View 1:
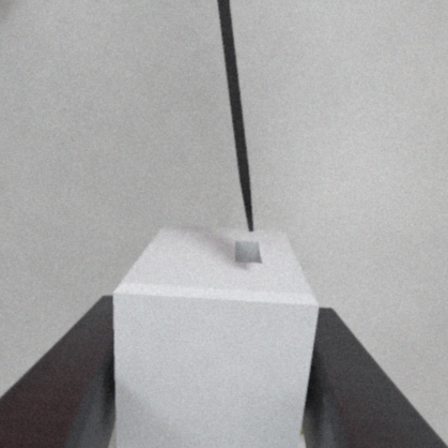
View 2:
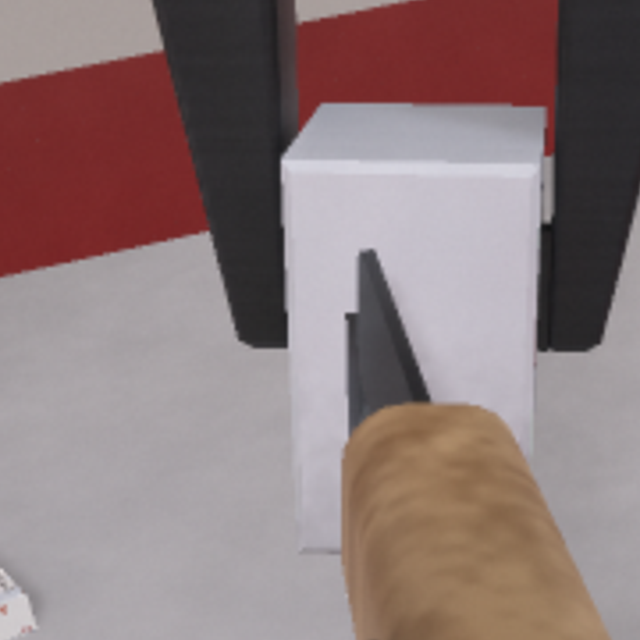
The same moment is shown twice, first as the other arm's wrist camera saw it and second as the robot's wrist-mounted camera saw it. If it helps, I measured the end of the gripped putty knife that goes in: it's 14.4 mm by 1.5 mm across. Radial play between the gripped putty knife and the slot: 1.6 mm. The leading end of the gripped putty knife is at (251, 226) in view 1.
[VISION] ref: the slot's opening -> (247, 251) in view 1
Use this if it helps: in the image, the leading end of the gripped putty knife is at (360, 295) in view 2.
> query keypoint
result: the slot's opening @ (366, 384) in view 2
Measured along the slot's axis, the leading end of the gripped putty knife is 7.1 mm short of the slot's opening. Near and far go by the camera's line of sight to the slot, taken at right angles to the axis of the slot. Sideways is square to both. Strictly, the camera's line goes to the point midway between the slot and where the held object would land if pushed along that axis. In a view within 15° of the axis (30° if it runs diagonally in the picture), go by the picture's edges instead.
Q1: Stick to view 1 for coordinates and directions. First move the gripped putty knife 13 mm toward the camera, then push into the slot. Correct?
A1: Not yet. That move goes the wrong way. Swing the gripped putty knife's tail end 12° right, pivoting on its tip. Move the gripped putty knife 13 mm away from the camera. Then push it straight in.
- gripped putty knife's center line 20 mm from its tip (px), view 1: (235, 93)
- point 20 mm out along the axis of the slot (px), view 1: (256, 140)
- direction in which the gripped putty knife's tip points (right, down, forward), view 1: [0.17, 0.92, 0.34]
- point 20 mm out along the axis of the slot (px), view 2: (346, 444)
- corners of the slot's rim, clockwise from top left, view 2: (345, 312), (385, 313), (386, 453), (348, 452)
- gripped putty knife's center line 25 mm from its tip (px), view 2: (383, 366)
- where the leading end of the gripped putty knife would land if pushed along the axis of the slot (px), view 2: (367, 278)
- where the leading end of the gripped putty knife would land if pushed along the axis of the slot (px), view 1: (247, 269)
